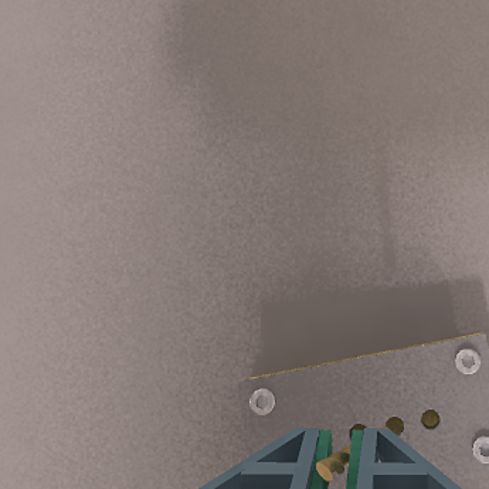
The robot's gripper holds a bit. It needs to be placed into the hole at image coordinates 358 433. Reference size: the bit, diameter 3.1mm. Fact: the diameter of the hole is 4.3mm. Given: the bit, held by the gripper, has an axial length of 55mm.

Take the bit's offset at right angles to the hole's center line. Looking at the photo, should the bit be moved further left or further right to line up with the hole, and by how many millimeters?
Further left, 6.9 mm

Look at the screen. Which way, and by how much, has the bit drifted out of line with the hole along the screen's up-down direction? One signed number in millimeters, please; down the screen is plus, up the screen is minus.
-2.1 mm

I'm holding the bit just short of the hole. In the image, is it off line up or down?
up

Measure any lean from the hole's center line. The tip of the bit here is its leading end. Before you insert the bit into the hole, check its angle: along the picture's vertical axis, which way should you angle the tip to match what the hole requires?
Up

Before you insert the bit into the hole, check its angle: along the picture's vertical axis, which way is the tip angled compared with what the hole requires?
Down

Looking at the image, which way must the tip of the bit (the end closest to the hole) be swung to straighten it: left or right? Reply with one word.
left

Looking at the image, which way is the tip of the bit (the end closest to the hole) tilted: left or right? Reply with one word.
right
